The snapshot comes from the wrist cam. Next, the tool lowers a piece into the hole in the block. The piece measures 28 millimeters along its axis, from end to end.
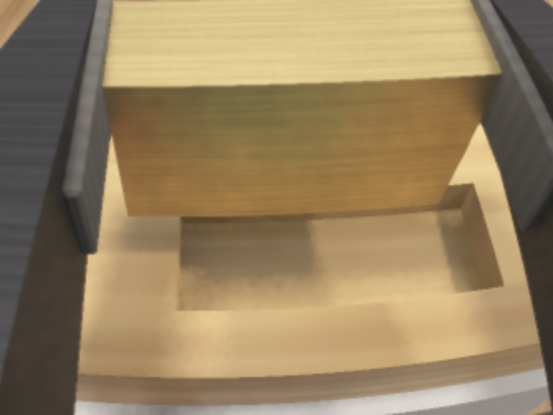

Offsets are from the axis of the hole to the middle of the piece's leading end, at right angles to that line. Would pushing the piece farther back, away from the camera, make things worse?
Yes
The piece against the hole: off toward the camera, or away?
away
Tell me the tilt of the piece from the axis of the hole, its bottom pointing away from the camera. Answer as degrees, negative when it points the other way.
3
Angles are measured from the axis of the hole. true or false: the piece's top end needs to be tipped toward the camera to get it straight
false
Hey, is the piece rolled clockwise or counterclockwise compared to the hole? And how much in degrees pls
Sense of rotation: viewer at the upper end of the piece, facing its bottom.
0°
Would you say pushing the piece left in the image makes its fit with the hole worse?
Yes
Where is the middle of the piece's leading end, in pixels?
(284, 174)
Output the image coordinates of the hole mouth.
(341, 246)
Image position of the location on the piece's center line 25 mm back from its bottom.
(302, 55)
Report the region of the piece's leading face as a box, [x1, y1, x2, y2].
[127, 130, 438, 216]
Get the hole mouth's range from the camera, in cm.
10.5 cm
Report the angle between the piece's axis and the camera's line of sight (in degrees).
33°
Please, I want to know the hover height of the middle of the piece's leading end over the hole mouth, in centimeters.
1.4 cm
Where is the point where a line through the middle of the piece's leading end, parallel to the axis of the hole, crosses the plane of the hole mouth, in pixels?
(276, 225)
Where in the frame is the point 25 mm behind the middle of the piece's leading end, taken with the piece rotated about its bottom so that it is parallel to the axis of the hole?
(301, 47)
